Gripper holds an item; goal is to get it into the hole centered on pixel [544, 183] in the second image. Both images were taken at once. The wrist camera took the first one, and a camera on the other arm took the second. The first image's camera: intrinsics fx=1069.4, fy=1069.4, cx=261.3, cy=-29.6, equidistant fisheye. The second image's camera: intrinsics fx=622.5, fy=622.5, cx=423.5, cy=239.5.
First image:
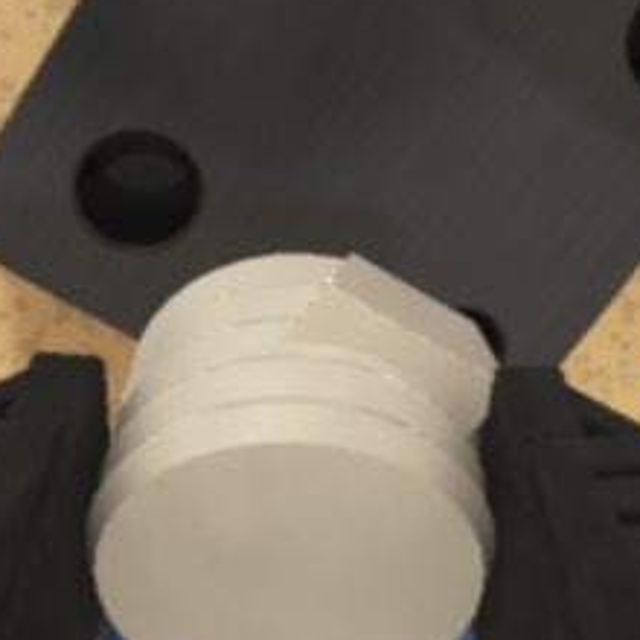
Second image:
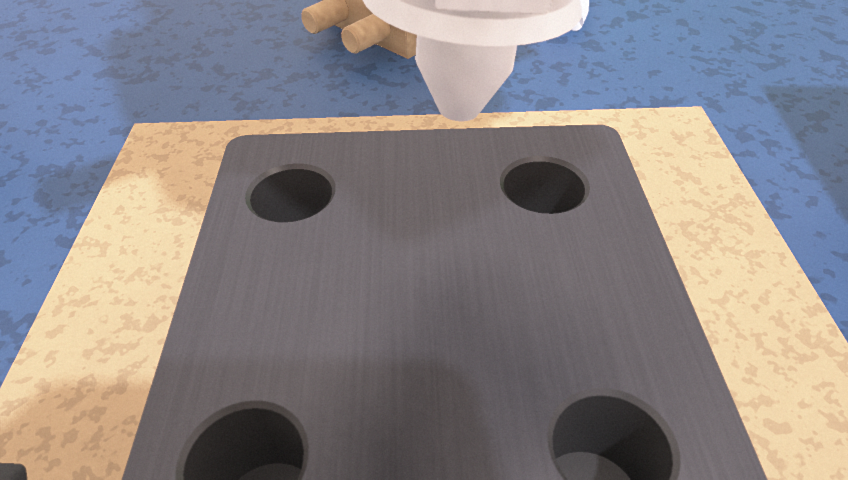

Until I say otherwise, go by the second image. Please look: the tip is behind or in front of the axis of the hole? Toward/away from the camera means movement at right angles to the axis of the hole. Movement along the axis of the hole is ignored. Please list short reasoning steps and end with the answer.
The second image: tip at (458, 110), hole at (544, 183)
The first image: tip at (299, 302), hole at (137, 193)
Let g be the gap along the axis, d the offset away from the second image's camera, and s the offset to the right in the second image
s ≈ -14.8 mm
In the second image it looks 8.7 mm out along the axis: 0.77 g + 0.63 d + 0.05 s = 8.7
In the first image it looks 17.5 mm across the axis (right is positive): -0.54 d - 0.84 s = 17.5
Solving: g = 19.9 mm, d = -9.4 mm
So: In front
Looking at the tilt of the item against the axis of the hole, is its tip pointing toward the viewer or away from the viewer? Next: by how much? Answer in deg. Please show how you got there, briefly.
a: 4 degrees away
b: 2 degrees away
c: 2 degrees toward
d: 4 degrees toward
If it were straight, the item would be seen about 56° from end-on
It's seen about 60° from end-on
Its back end leans 60 - 56 = 4° away from the viewer, so its tip points toward the viewer
So: d
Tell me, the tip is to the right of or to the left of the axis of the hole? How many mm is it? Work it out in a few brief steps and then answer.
Tip at (458, 110), hole at (544, 183)
Gap along the axis ≈ 20.0 mm
Pushed straight in, it lands at (455, 211)
Its miss has a component of 85.6 px to the left
Scale that way ≈ 5.79 px/mm
Offset = 85.6 / 5.79 = 14.8 mm
So: 14.8 mm left
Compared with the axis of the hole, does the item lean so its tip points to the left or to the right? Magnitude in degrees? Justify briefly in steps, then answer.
Tip at (458, 110)
10 mm back along its center line: (466, 46)
If it were straight, that would be at (460, 48)
The difference has a component of 4.8 px to the right
At about 7.33 px/mm, that's 4.8 / 7.33 = 0.7 mm
Its back end leans asin(0.7 / 10) = 4° that way, so its tip points to the left
So: 4 degrees left
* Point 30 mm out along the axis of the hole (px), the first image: (116, 328)
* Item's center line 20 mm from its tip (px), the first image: (295, 421)
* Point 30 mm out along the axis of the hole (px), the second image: (570, 22)
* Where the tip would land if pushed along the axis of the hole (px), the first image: (286, 217)
